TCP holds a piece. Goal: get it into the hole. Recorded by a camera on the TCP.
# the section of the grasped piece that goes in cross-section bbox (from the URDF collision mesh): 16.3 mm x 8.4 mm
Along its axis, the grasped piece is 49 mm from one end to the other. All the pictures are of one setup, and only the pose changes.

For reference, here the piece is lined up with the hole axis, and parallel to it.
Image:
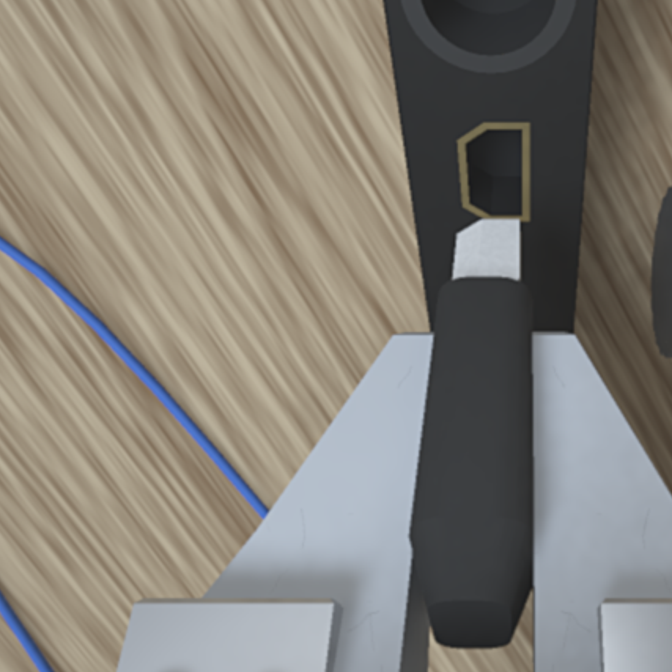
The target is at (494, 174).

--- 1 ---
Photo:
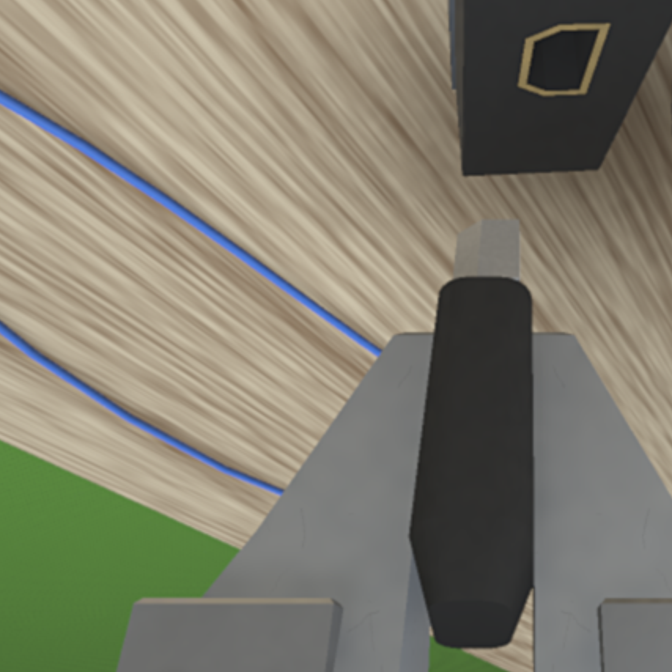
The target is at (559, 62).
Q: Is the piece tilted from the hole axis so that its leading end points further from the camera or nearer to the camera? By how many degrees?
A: 33° further

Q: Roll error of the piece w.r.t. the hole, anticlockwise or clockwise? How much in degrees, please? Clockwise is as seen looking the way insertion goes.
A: 4° anticlockwise

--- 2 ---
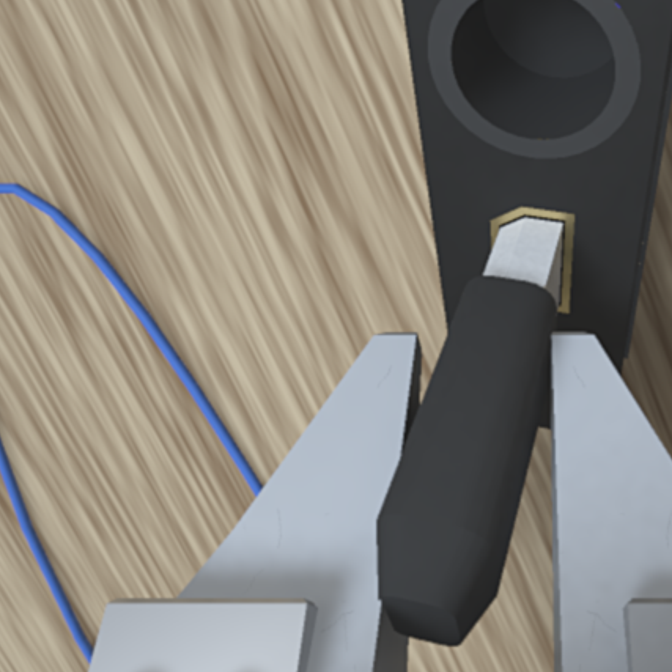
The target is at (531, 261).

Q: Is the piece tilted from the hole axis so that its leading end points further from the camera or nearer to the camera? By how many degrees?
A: 0°

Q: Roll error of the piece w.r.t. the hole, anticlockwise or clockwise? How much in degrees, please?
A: 0°

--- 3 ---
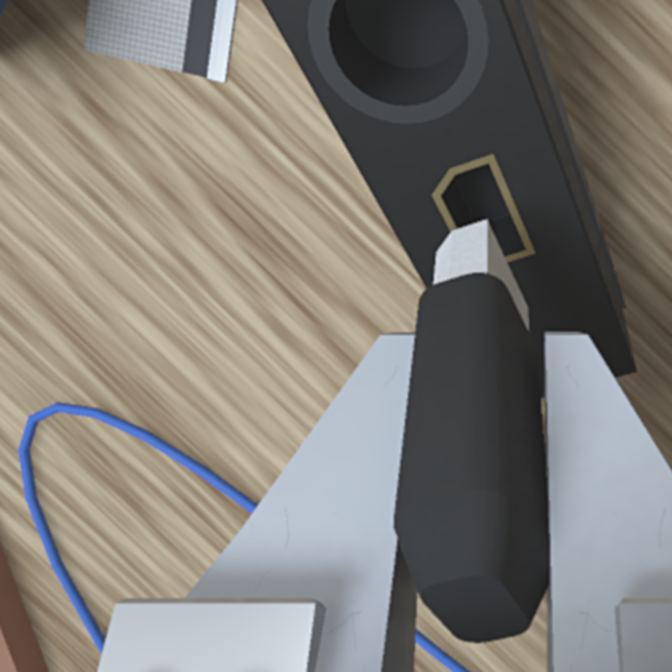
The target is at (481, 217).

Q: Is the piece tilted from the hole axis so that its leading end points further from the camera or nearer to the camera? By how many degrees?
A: 0°

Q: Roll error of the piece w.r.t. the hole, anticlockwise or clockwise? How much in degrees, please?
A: 0°

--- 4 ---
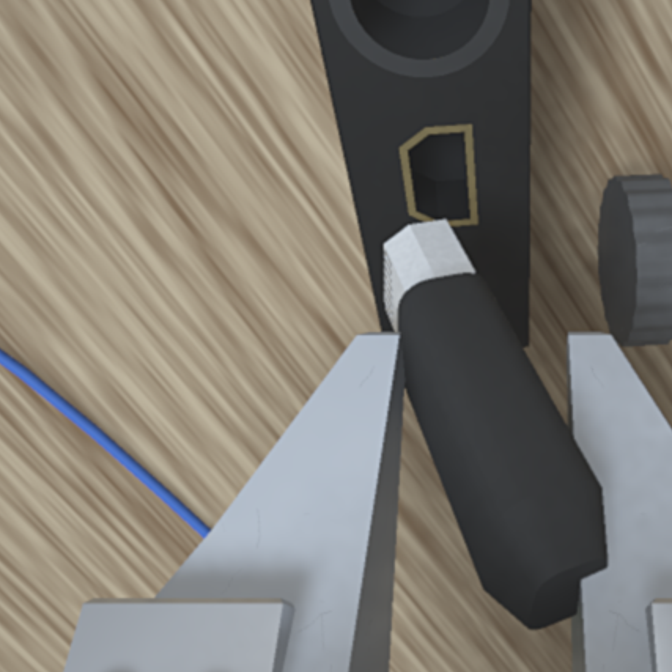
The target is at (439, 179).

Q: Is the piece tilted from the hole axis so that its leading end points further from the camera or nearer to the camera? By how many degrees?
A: 1° further

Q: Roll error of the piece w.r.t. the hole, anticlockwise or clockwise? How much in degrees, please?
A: 8° clockwise

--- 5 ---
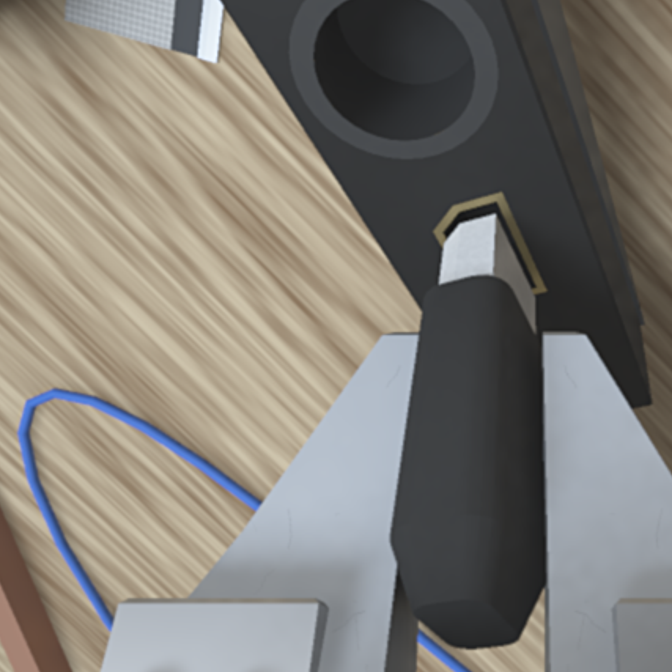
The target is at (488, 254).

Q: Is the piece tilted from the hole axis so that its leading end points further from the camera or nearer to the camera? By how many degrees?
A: 0°

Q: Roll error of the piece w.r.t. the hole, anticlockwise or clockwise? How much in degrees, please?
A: 0°

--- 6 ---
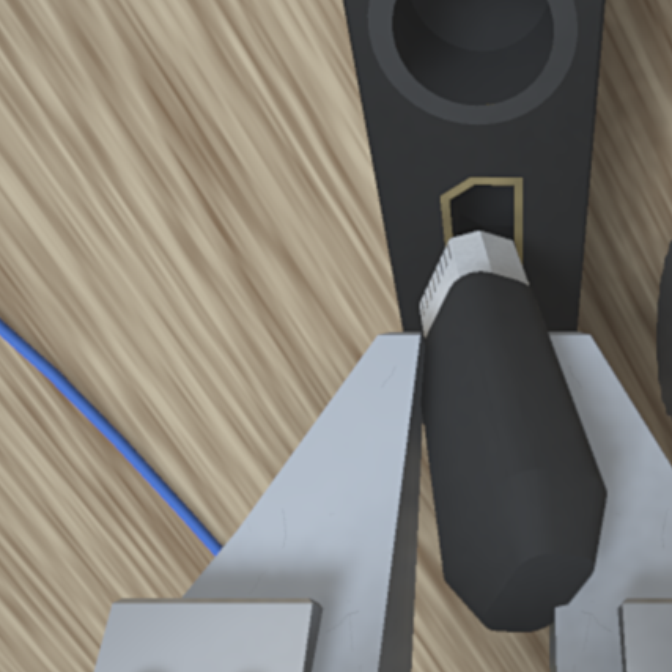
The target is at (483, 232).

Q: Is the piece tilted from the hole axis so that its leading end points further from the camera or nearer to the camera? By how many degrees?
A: 10° further

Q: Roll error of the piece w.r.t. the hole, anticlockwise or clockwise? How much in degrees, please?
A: 27° clockwise

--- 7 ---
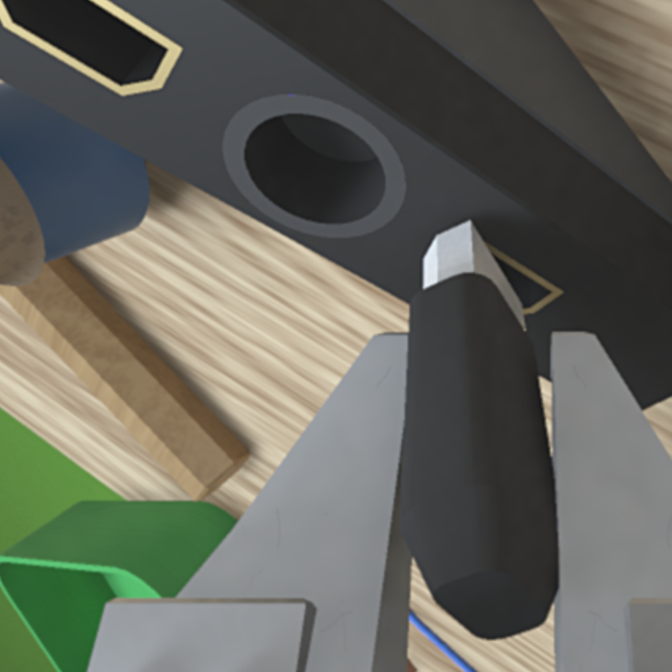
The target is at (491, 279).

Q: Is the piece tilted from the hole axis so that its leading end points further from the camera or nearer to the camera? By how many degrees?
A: 12° further

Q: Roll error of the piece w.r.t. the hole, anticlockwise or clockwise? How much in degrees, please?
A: 25° clockwise
